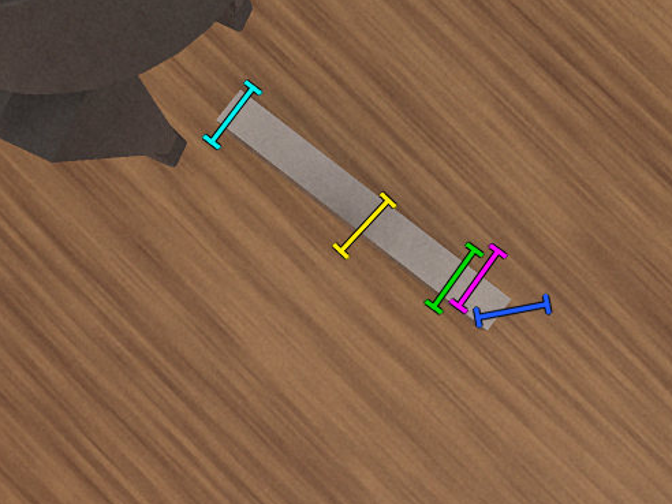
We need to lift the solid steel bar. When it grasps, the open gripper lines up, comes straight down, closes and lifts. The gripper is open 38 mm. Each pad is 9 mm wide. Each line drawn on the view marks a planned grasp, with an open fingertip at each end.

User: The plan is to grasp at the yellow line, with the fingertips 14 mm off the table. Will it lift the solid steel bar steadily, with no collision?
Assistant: Yes.
